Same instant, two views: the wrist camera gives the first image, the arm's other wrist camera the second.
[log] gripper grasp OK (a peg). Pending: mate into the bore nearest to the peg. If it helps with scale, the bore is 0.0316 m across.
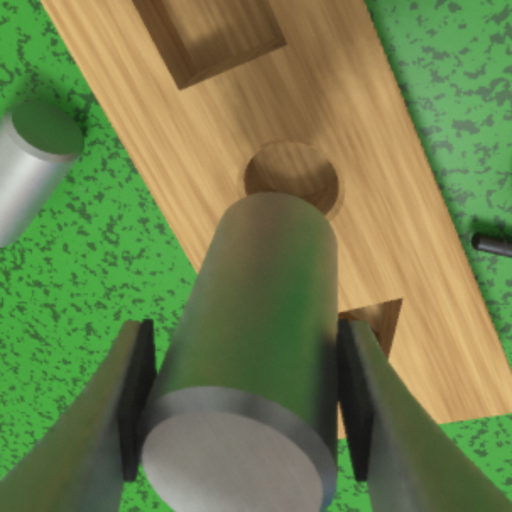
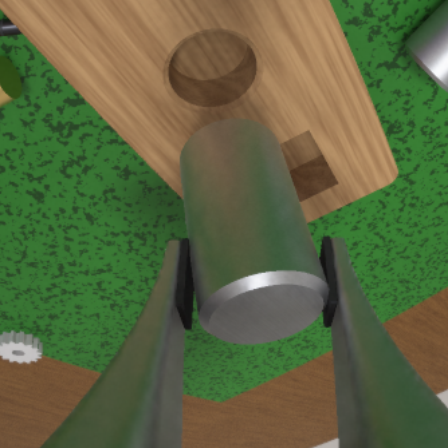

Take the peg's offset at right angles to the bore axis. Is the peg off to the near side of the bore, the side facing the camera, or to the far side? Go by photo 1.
near
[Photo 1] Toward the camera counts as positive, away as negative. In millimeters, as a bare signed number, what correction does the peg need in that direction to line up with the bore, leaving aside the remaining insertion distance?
-6.4
